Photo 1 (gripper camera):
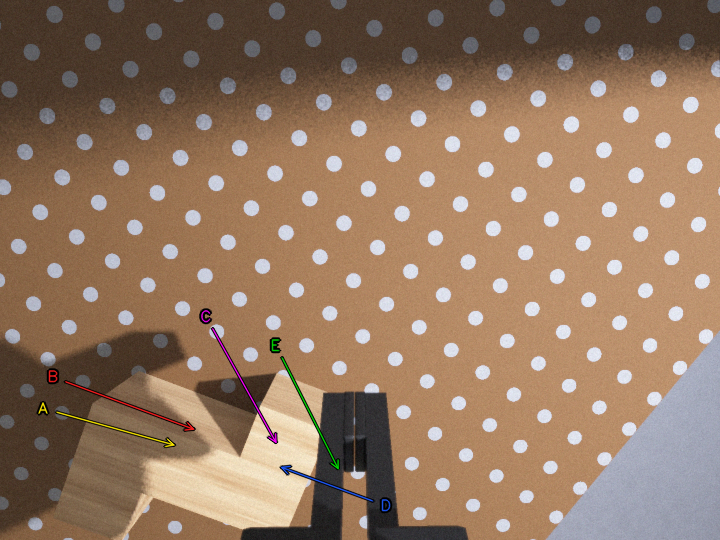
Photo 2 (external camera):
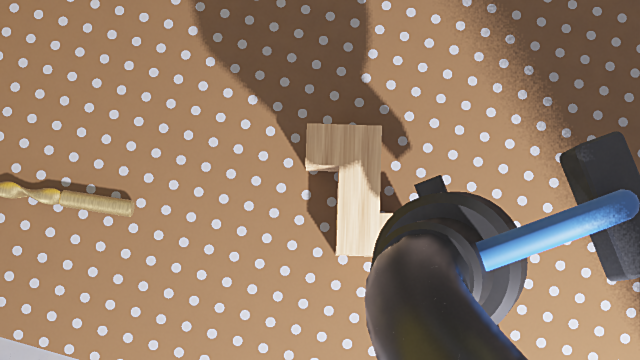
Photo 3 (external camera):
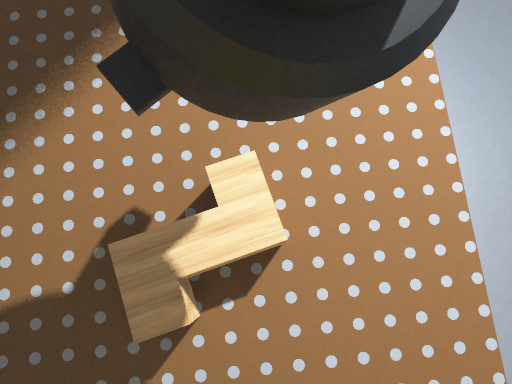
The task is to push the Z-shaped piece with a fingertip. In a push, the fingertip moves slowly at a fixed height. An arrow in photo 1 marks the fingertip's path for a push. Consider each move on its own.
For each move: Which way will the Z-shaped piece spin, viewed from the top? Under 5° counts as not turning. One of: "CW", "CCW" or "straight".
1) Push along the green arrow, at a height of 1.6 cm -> CW
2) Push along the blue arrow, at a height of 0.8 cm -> straight
